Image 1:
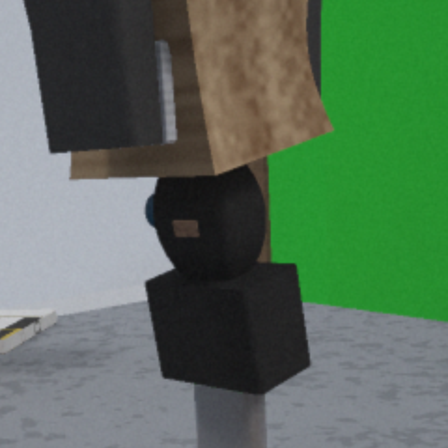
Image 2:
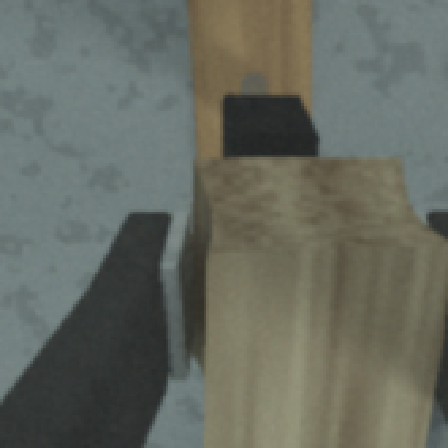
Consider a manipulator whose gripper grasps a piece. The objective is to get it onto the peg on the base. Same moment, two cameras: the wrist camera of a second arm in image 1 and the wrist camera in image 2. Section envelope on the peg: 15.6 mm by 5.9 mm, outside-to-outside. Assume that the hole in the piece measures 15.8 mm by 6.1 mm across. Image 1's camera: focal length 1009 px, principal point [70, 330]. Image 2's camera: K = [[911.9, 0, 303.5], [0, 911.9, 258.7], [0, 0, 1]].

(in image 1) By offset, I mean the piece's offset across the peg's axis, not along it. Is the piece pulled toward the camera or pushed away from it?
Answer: pulled
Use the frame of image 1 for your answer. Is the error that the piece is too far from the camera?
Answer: No
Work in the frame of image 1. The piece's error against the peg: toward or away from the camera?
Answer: Toward
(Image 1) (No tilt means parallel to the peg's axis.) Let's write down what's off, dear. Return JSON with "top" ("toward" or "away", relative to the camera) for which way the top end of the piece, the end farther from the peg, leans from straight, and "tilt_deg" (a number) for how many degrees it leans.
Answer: {"top": "toward", "tilt_deg": 7.0}
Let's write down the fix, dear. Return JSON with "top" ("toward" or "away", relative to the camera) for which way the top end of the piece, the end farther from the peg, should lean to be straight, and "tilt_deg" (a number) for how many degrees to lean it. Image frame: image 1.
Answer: {"top": "away", "tilt_deg": 7.0}
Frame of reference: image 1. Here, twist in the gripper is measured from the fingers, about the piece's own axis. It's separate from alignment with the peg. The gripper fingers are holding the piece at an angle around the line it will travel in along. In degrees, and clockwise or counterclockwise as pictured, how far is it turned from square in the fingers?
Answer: 3.9 degrees, clockwise
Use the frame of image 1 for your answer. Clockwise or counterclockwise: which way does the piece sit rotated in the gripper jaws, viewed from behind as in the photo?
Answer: Clockwise
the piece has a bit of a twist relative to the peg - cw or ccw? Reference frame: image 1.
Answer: cw
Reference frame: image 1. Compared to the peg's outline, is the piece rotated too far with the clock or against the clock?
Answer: with
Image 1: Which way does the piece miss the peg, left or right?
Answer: right
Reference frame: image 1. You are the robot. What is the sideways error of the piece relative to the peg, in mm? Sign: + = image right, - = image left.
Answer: +1.3 mm
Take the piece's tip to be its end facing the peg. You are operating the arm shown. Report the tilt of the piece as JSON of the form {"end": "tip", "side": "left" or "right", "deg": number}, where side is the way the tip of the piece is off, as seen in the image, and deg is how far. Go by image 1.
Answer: {"end": "tip", "side": "right", "deg": 6.5}
